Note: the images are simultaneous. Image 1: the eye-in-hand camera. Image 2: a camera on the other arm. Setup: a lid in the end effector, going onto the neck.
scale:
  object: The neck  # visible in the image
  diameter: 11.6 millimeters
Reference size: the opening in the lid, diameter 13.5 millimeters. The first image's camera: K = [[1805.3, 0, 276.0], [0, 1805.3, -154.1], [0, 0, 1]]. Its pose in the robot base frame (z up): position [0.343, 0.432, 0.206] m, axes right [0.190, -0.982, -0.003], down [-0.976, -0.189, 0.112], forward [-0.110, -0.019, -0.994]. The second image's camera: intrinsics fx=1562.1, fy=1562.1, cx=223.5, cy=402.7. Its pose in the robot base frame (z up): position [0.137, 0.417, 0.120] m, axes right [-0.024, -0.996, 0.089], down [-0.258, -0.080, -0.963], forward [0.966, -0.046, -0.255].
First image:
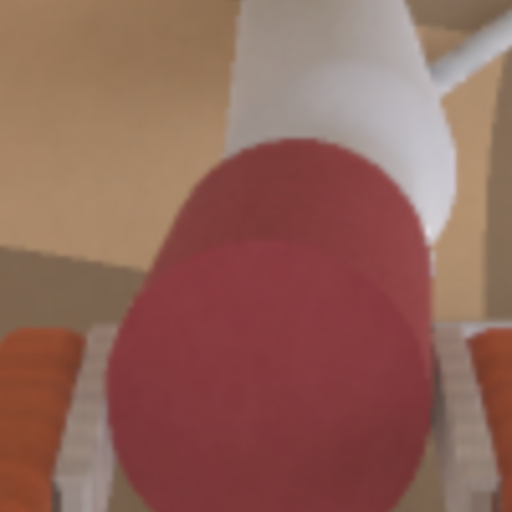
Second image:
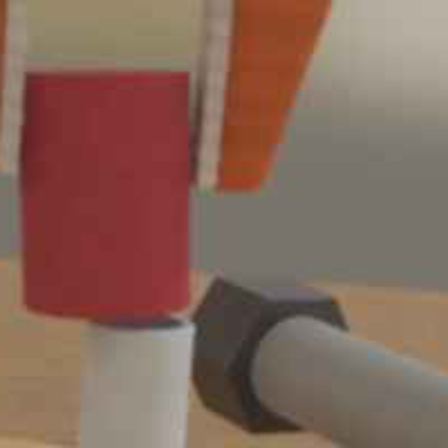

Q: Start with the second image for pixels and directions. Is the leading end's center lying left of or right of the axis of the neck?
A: Left
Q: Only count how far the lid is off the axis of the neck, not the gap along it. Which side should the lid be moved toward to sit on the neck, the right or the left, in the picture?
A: right
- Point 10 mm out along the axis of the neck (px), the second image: (147, 228)
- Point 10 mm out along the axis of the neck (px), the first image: (356, 327)
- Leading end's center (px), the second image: (107, 305)
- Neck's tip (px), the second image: (140, 320)
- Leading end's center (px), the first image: (298, 267)
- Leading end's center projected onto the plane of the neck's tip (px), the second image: (106, 317)
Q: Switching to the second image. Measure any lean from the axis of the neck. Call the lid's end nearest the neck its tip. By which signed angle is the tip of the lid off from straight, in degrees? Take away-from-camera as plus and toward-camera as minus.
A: -2°
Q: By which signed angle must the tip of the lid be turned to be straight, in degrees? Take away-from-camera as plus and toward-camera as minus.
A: +2°
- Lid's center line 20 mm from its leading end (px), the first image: (273, 371)
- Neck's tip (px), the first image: (350, 272)
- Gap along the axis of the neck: 1.3 mm
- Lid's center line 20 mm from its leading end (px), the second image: (104, 117)
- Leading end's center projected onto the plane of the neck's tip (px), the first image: (298, 260)
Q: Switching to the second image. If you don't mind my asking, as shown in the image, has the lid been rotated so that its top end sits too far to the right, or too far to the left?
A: Its top end sits 5° too far to the left.
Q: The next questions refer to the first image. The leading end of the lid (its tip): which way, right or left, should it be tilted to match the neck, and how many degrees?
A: Left, 5°
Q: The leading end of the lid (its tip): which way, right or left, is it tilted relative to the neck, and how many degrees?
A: Right, 5°
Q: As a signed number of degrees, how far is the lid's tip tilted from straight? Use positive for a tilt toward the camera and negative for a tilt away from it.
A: -3°
